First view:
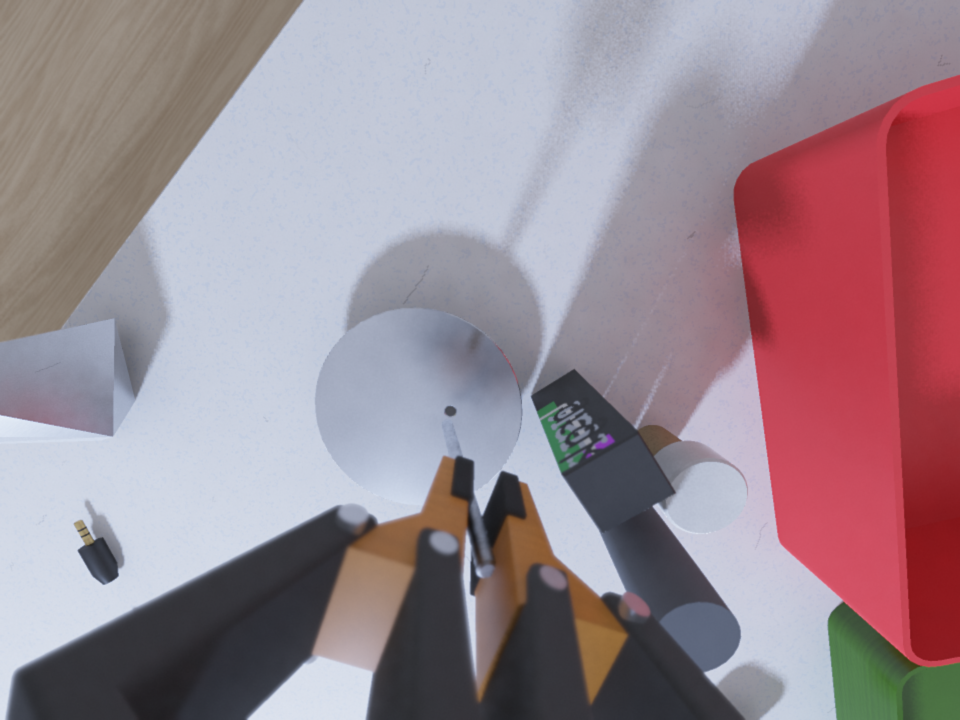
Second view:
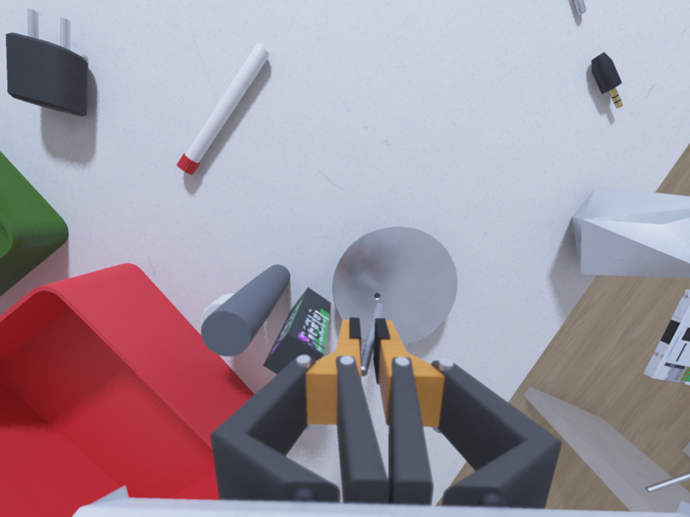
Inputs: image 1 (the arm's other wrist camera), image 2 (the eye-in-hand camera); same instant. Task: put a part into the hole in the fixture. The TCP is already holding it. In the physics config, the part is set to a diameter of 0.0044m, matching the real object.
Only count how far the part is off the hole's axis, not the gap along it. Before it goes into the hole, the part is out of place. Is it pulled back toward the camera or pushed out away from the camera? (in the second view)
Pushed out

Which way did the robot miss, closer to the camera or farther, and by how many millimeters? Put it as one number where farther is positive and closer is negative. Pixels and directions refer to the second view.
+0.9 mm

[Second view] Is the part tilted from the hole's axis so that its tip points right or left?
Right

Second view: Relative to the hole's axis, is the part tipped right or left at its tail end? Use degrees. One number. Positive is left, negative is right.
13
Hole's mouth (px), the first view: (450, 411)
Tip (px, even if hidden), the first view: (447, 423)
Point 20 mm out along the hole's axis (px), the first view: (445, 429)
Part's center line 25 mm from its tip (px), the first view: (456, 457)
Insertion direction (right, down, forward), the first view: [0.02, -0.21, 0.98]
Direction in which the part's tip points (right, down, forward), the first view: [-0.21, -0.27, 0.94]
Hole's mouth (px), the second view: (376, 295)
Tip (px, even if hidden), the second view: (379, 305)
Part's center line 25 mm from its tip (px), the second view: (375, 323)
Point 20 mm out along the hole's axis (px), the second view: (380, 306)
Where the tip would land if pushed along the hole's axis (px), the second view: (376, 297)
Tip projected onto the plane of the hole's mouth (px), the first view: (451, 409)
